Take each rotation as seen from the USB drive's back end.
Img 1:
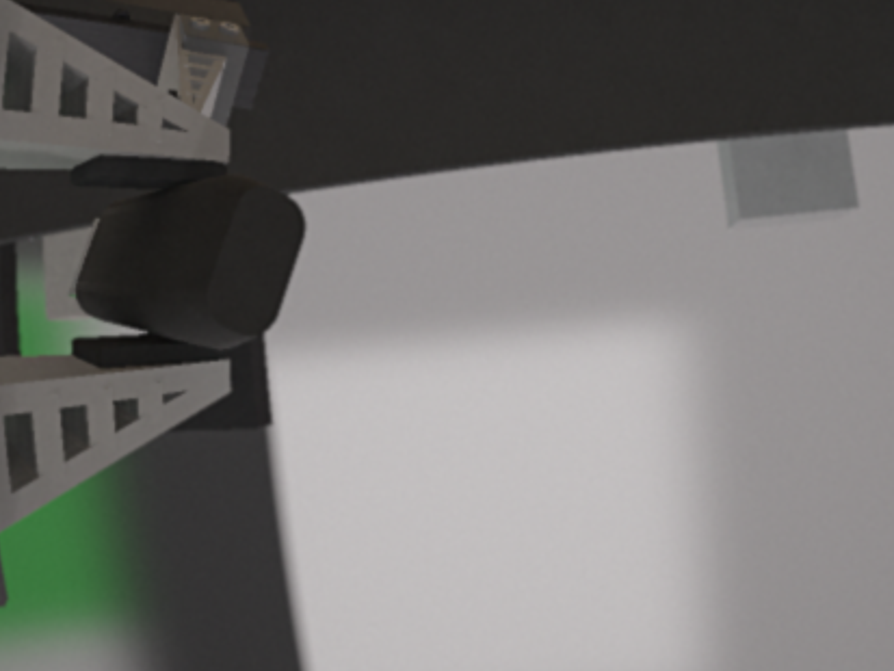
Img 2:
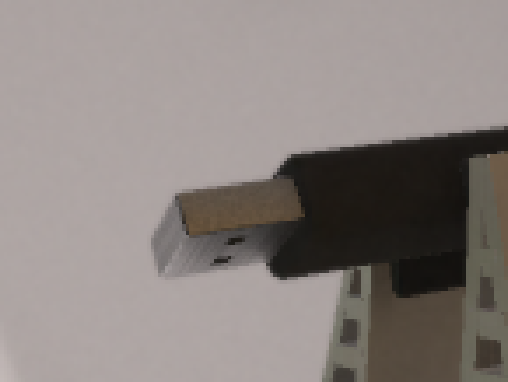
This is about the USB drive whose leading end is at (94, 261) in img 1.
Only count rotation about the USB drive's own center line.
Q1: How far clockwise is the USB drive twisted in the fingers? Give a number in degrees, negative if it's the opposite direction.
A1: 22
